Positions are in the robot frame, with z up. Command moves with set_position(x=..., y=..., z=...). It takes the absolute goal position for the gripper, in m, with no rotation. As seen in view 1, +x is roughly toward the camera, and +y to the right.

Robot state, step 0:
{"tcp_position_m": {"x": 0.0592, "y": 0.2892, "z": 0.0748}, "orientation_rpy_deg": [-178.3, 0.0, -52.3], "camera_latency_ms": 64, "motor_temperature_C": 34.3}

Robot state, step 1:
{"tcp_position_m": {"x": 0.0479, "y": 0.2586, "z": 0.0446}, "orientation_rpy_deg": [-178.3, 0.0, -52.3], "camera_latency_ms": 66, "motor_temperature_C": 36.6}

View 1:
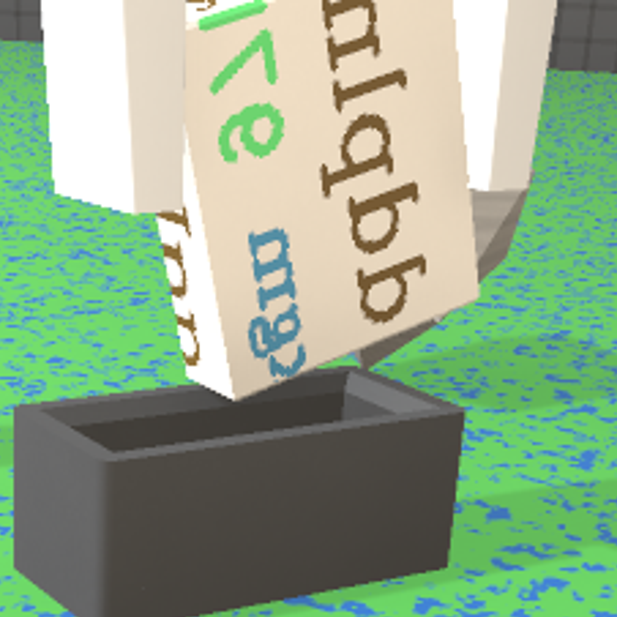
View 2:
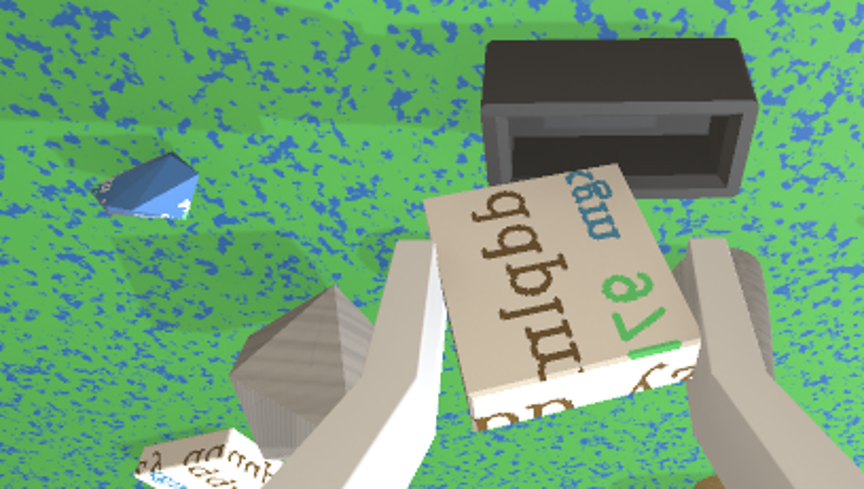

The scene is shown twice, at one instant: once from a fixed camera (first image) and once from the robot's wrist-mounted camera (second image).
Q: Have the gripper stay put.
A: set_position(x=0.0479, y=0.2586, z=0.0446)

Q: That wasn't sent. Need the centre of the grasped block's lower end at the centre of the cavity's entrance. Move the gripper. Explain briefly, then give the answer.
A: Now at {"x": 0.0479, "y": 0.2586, "z": 0.0446}
Move by {"x": 0.0173, "y": -0.0100, "z": -0.0049}
x: 0.0479 + 0.0173 = 0.0652
y: 0.2586 - 0.0100 = 0.2486
z: 0.0446 - 0.0049 = 0.0397
=> set_position(x=0.0652, y=0.2486, z=0.0397)
